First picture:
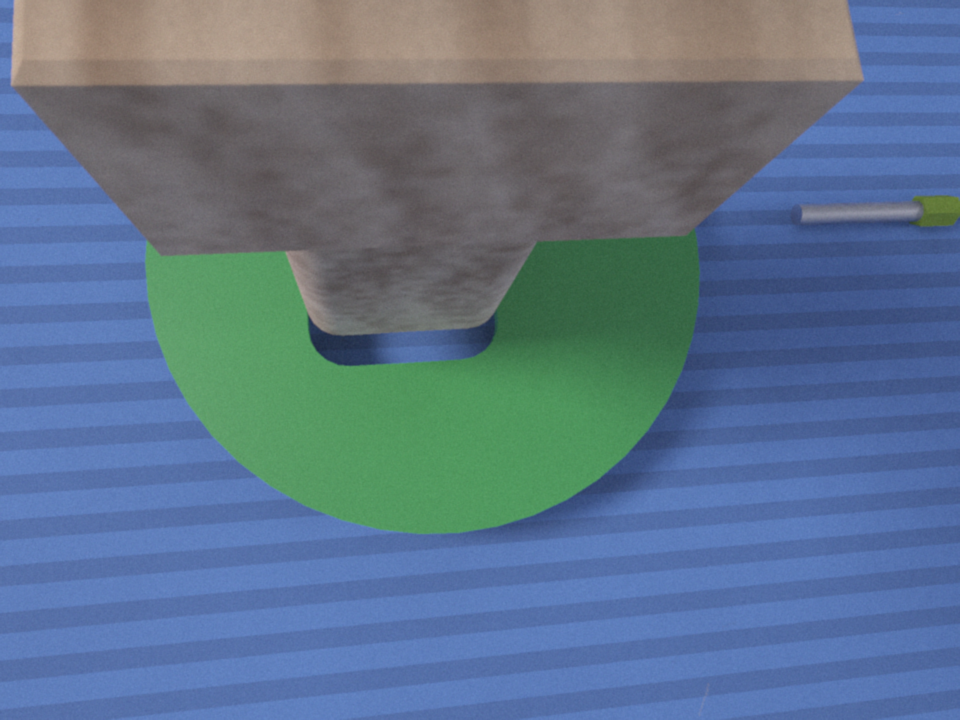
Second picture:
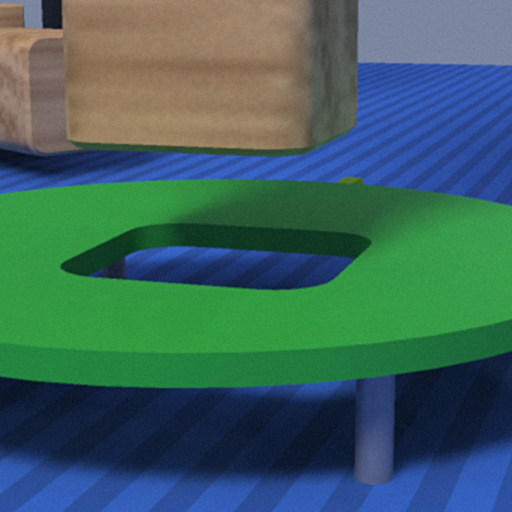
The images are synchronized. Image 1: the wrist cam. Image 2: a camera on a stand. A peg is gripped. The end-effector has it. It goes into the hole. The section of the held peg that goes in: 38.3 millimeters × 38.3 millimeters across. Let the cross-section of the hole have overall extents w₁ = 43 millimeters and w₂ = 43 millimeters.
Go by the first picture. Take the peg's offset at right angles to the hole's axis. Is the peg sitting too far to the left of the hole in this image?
Yes
